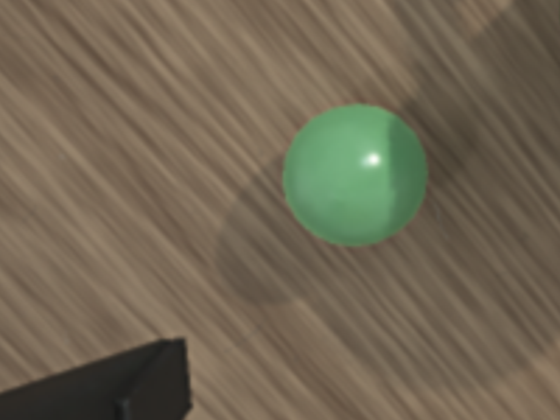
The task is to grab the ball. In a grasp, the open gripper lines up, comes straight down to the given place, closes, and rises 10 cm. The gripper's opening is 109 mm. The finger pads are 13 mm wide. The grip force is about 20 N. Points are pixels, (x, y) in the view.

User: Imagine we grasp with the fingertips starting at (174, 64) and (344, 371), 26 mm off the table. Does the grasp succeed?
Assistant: No
